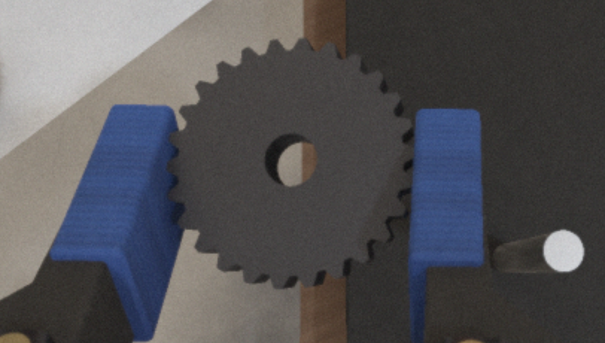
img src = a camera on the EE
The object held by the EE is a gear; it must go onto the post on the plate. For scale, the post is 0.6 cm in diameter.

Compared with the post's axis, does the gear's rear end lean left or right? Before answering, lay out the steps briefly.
Leading end at [302, 166]
10 mm back along its center line: [290, 159]
If it were straight, that would be at [296, 157]
The difference has a component of 6.5 px left
At about 7.63 px/mm, that's 6.5 / 7.63 = 0.9 mm
Its rear end leans asin(0.9 / 10) = 5° that way, so its leading end points right
=> left

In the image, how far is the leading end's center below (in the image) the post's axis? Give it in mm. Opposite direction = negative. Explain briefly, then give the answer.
Leading end at [302, 166], post at [563, 251]
Gap along the axis ≈ 5.2 mm
Pushed straight on, it lands at [304, 170]
Its miss has a component of 78.6 px up in the image
Scale that way ≈ 6.82 px/mm
Offset = 78.6 / 6.82 = 11.5 mm
=> -11.5
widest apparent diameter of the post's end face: 41 px
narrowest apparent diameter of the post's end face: 39 px
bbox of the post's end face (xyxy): [543, 230, 583, 271]
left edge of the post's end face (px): [543, 250]
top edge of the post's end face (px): [563, 230]
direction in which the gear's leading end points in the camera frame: [0.00, 0.22, 0.97]
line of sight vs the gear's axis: 11 degrees
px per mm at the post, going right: 6.6
